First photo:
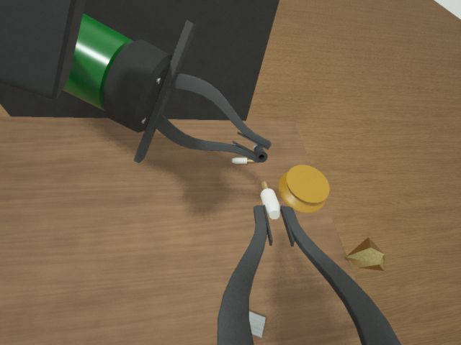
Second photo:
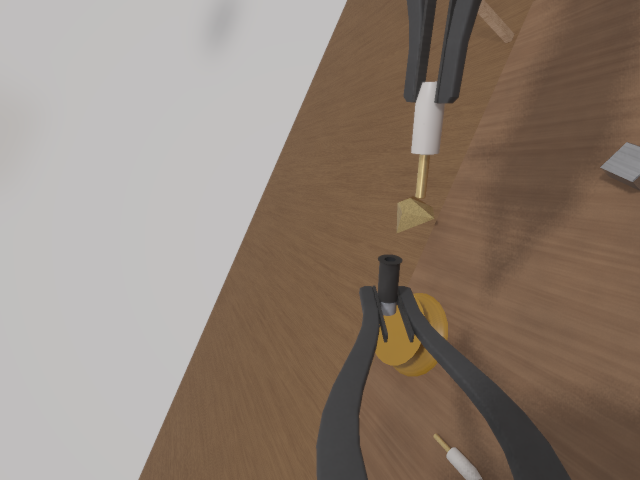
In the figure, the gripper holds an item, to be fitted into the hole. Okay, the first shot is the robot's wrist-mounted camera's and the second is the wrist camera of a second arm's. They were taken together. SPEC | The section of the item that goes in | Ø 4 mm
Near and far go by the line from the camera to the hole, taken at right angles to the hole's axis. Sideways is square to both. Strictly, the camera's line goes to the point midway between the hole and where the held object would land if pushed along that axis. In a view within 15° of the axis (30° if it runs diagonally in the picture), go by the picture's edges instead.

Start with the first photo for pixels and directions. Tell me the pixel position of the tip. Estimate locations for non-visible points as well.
x=263, y=183

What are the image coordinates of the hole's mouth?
x=261, y=157

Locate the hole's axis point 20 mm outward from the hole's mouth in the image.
x=265, y=166

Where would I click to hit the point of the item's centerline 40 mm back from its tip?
x=273, y=212

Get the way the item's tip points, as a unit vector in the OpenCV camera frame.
[-0.04, -0.43, 0.90]

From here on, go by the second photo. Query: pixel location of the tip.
x=420, y=198

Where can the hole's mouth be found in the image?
x=390, y=259

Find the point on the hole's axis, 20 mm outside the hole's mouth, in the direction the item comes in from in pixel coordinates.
x=393, y=214

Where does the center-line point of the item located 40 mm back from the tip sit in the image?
x=431, y=90

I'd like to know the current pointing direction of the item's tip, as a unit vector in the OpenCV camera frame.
[0.01, 0.93, 0.37]

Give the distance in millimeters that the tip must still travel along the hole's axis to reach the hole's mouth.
25.4 mm

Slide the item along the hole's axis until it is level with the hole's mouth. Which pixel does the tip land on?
x=414, y=255

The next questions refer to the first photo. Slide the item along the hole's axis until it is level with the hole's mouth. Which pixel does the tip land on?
x=259, y=169

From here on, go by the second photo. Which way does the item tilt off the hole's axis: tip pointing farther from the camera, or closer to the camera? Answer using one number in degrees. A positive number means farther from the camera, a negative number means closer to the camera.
0

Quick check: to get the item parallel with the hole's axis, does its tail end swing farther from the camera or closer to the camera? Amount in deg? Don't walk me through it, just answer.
0 degrees

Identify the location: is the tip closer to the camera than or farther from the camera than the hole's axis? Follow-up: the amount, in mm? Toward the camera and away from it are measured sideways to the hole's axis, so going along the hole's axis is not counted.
farther, 7.0 mm
